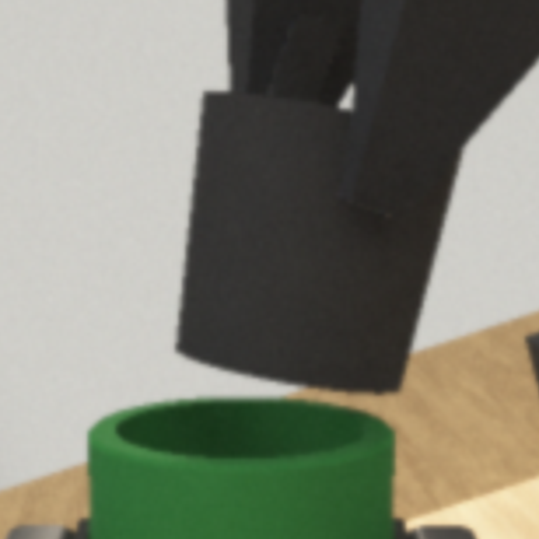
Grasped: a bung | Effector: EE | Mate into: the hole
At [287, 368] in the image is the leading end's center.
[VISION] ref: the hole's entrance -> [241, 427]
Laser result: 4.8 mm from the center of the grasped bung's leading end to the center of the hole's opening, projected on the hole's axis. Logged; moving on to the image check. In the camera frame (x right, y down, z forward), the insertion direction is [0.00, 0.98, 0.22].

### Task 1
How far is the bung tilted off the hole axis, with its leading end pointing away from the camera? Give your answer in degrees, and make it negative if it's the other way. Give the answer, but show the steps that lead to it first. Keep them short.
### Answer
If it were straight, the bung would be seen about 79° from end-on
It's seen about 83° from end-on
Its tail end leans 83 - 79 = 4° farther from the camera, so its leading end points closer to the camera
Final answer: -4
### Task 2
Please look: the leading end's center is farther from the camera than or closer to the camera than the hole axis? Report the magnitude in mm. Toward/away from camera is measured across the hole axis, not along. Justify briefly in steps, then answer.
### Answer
Leading end at [287, 368], hole at [241, 427]
Gap along the axis ≈ 4.8 mm
Pushed straight in, it lands at [287, 417]
Its miss has a component of 9.6 px farther from the camera
Scale that way ≈ 2.38 px/mm
Offset = 9.6 / 2.38 = 4.0 mm
Final answer: Farther, 4.0 mm
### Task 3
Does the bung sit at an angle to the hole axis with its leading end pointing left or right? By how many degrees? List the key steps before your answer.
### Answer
Leading end at [287, 368]
20 mm back along its center line: [326, 157]
If it were straight, that would be at [289, 153]
The difference has a component of 37.5 px right
At about 10.87 px/mm, that's 37.5 / 10.87 = 3.4 mm
Its tail end leans asin(3.4 / 20) = 10° that way, so its leading end points left
Final answer: Left, 10°
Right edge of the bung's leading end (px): [400, 388]
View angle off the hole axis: 77°
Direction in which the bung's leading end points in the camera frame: [-0.17, 0.97, 0.17]
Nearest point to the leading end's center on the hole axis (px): [241, 376]
